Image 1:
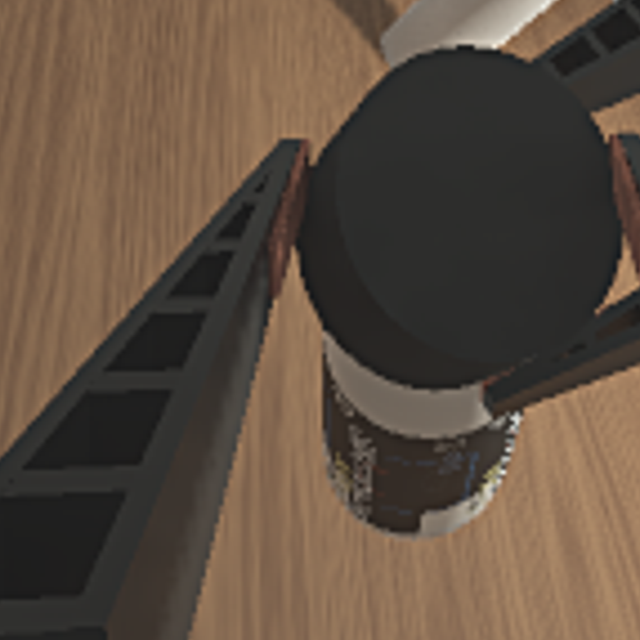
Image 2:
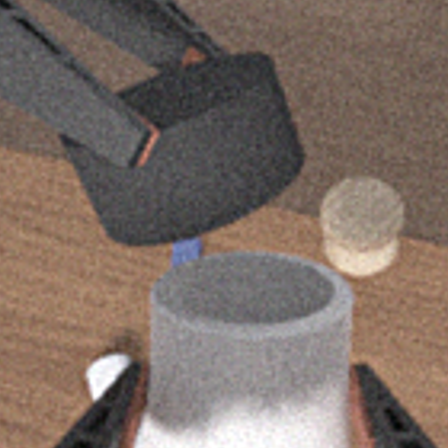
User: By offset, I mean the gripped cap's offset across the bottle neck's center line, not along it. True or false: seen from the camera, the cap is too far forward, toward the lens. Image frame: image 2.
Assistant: False

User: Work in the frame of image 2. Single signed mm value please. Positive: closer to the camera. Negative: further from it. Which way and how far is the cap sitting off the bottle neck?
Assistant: -12

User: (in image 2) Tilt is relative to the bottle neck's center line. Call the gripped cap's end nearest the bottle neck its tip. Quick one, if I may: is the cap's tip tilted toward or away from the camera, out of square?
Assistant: Away

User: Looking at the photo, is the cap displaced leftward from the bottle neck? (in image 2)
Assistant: Yes

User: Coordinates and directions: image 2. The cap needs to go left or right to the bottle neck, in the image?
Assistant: Right

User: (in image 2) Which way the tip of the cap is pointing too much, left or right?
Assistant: It points too much to the right.
